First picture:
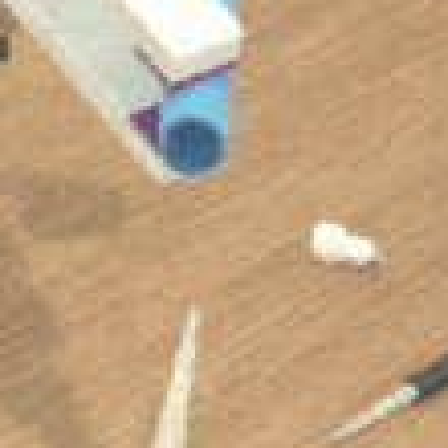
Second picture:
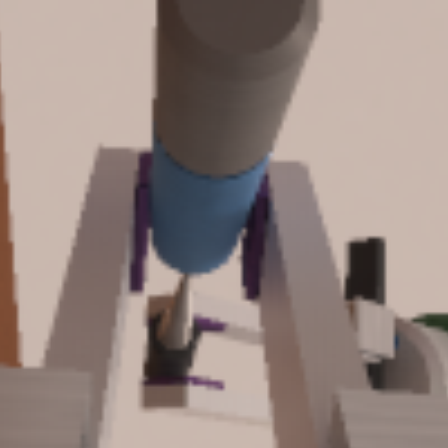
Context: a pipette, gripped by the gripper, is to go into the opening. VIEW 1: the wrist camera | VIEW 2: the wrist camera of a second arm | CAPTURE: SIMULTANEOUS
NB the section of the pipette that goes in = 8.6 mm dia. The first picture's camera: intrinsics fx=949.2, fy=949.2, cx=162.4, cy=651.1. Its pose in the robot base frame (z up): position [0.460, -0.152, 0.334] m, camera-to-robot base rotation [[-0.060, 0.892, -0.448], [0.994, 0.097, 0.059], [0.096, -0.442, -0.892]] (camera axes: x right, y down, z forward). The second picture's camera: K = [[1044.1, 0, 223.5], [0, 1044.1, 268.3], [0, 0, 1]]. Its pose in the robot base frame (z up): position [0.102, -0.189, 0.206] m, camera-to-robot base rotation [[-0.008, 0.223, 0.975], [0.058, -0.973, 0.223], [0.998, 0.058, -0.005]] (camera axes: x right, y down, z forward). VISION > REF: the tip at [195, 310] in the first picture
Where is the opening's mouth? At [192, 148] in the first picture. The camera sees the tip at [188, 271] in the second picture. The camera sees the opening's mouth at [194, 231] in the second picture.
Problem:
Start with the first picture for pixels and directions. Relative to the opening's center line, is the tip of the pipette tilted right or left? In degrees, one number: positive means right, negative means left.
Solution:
6
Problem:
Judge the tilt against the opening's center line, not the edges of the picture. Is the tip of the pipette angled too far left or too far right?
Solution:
Too far right
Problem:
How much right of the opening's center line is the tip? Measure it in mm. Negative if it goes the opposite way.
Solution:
3
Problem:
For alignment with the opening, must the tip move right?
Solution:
no
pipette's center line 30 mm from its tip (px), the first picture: [171, 436]
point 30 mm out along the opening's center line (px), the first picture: [184, 253]
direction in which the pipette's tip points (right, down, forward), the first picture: [0.17, -0.91, 0.37]
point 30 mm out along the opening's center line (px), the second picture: [186, 270]
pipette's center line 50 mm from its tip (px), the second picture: [174, 332]
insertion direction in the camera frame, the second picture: [0.08, -0.22, -0.97]
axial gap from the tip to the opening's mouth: 45 mm
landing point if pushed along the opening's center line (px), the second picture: [200, 213]
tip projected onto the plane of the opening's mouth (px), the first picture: [206, 146]
